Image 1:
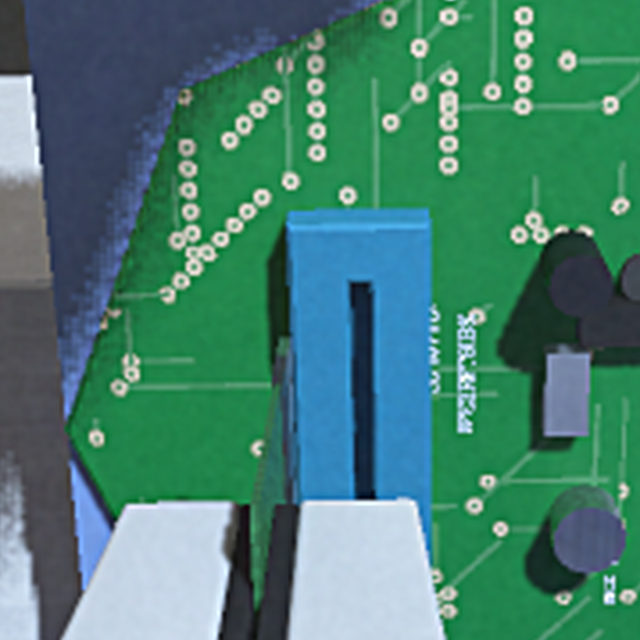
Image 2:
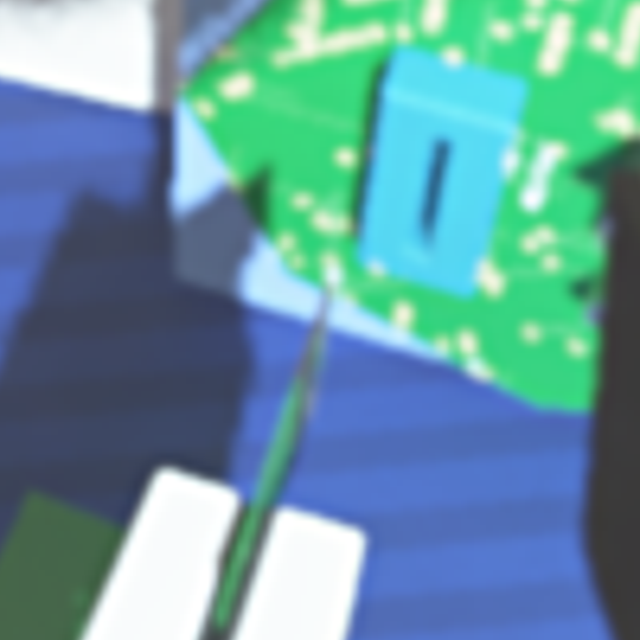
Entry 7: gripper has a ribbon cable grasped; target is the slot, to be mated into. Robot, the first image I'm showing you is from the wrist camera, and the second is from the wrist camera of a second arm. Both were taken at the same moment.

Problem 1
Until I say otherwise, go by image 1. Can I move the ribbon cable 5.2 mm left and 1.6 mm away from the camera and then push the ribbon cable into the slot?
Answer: Not yet. That move goes the wrong way. Swing the ribbon cable's back end 2° away from the camera, pivoting on its leading end. Shift the ribbon cable 5.2 mm right and 1.6 mm away from the camera. Then push it straight in.

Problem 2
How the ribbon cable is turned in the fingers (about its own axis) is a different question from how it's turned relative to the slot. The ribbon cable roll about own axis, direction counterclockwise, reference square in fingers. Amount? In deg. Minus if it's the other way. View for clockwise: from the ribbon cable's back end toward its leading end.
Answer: 0

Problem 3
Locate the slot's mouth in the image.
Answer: (362, 411)

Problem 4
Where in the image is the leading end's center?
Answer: (290, 478)

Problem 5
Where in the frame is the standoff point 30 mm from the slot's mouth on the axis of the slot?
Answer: (358, 579)

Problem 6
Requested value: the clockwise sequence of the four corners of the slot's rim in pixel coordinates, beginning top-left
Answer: (348, 283), (370, 283), (375, 530), (354, 530)

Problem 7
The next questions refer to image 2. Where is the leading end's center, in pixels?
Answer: (322, 340)

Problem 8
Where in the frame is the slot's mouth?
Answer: (429, 200)

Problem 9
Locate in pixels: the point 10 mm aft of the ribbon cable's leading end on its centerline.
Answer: (289, 436)

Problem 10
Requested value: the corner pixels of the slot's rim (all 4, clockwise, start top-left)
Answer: (431, 136), (451, 142), (427, 259), (408, 254)

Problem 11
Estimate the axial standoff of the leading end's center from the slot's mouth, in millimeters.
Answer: 18.1

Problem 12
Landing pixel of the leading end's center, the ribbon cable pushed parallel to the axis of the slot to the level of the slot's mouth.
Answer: (378, 173)

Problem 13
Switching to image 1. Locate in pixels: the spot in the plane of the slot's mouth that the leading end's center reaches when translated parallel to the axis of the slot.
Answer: (301, 389)
